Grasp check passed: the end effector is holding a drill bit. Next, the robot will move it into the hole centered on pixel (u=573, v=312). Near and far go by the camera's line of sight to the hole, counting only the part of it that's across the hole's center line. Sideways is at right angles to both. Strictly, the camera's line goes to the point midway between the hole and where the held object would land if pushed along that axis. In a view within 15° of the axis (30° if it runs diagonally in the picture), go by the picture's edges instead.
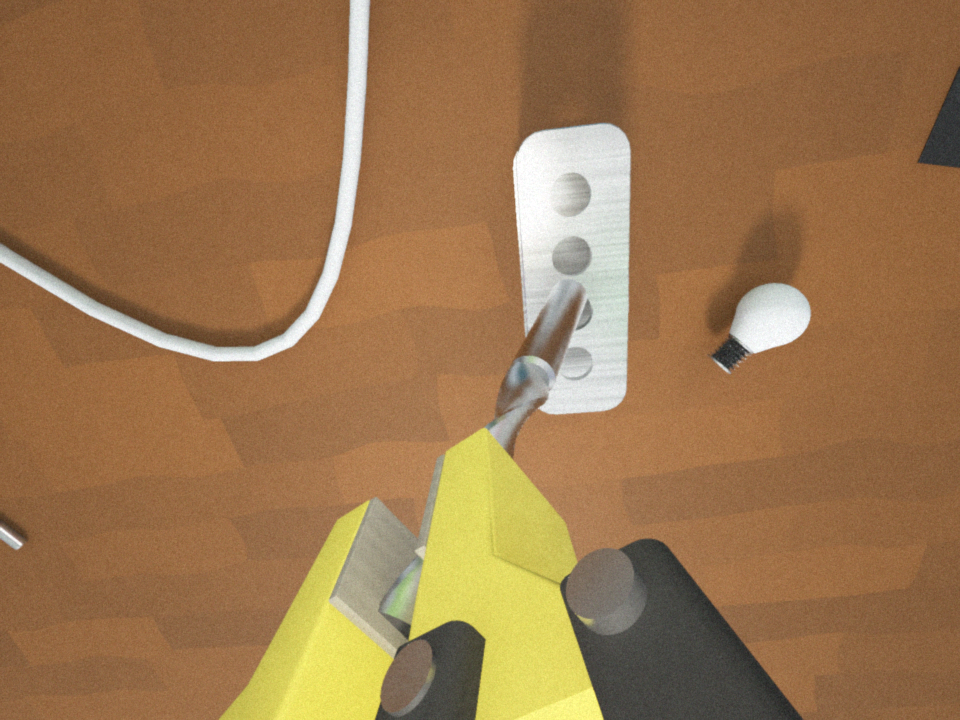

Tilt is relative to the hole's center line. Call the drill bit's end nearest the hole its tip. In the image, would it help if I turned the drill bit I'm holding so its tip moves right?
No
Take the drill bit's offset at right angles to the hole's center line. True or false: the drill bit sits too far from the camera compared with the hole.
False
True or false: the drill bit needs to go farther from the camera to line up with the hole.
True
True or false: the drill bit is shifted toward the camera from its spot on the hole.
True
